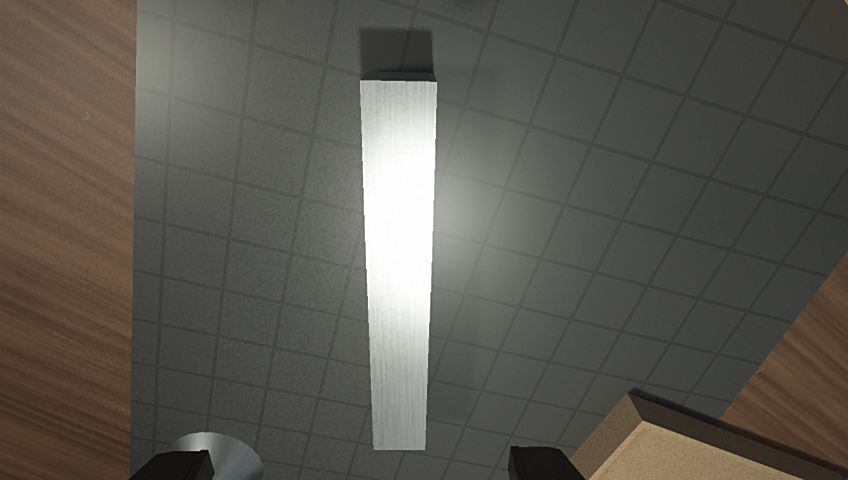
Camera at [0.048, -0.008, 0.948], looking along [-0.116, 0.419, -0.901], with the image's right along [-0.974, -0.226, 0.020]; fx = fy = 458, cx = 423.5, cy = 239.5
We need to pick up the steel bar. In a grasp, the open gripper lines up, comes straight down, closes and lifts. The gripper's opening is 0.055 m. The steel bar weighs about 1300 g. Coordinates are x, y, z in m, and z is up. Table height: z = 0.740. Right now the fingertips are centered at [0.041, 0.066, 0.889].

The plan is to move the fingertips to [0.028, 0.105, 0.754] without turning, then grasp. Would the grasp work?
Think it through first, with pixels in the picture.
Open fingertips: [346, 279] and [458, 279]
Their height above the table: 0.014 m
Way in: clear.
The fingers overlap it by 0.017 m from their tips.
Width at the pads: 0.028 m
Once gripped, the pads press on it head-on.
Weight: about 1300 g
Center of mass: [399, 284], 0.002 m horizontally from the middle of where it's gripped
The pads can hold that.
Answer: Yes.
